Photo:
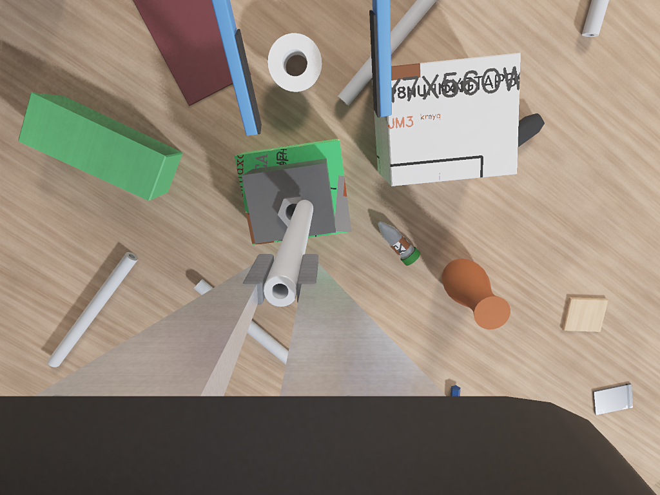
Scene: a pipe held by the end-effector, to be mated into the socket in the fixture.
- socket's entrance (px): (294, 212)
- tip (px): (304, 208)
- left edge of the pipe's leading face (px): (296, 208)
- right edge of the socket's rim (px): (303, 212)
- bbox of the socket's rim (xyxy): [285, 203, 303, 221]
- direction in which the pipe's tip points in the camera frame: [0.00, -0.29, 0.96]
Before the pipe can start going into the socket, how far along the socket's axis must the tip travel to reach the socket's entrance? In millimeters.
Can't tell exactly from nearly end-on: roughly 0 to 14 mm. A side view would help.
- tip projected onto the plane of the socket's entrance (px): (305, 206)
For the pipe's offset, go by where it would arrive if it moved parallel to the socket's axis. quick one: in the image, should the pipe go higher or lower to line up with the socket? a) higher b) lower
b
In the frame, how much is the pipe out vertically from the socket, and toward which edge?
3.3 mm, toward the top edge
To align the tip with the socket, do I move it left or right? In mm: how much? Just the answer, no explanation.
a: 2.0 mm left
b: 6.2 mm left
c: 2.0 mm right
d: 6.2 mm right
b
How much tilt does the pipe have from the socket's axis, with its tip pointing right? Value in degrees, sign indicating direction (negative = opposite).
0
